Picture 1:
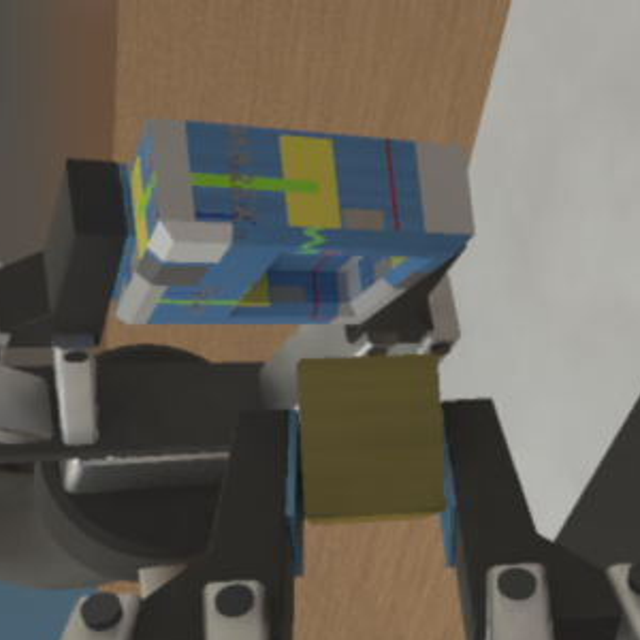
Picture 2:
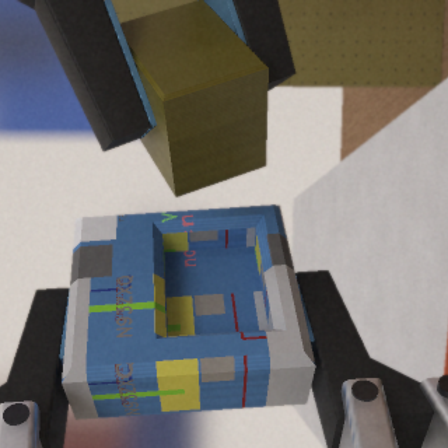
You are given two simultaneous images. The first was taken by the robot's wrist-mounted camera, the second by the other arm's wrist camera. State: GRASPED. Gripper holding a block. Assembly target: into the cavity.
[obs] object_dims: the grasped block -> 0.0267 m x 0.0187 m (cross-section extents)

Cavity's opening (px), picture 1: (323, 289)
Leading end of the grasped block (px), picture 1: (362, 374)
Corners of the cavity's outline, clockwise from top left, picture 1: (289, 258), (418, 262), (350, 313), (239, 313)
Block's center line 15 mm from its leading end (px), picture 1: (368, 476)
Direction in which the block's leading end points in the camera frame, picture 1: [-0.06, -1.00, 0.04]
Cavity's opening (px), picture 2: (214, 271)
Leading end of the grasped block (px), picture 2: (194, 145)
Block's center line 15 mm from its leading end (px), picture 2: (188, 76)
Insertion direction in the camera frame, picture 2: [0.04, 0.60, 0.80]
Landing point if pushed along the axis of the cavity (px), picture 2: (196, 214)
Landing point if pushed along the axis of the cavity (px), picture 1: (348, 252)

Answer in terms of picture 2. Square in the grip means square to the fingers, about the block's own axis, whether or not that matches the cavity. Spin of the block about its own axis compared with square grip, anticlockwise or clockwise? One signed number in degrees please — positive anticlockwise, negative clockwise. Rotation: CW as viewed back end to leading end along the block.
-3.5

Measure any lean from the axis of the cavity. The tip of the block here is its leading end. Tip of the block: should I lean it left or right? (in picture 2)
Left.

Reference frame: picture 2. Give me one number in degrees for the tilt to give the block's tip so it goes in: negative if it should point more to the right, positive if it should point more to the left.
+2.7°

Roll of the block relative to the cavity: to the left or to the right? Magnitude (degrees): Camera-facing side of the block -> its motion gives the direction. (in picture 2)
19.4 degrees right

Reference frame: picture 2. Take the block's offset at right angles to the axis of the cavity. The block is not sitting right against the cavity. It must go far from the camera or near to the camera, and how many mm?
Near to the camera, by 17.7 mm.

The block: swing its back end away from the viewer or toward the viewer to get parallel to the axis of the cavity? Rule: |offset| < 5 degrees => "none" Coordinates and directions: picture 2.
none

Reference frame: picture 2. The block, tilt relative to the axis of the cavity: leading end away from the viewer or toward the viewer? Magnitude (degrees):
1.3 degrees away

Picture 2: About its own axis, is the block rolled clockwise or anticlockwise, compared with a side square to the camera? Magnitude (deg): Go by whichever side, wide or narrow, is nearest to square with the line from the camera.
19.7 degrees anticlockwise

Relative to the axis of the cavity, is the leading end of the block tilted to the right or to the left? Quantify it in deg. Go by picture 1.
3.0 degrees right

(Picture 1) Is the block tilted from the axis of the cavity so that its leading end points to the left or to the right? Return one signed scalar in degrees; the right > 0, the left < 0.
3.0

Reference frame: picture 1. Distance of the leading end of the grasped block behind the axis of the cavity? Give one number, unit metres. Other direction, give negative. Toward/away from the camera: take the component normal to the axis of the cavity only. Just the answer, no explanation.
-0.0175

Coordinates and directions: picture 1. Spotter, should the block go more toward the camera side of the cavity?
No
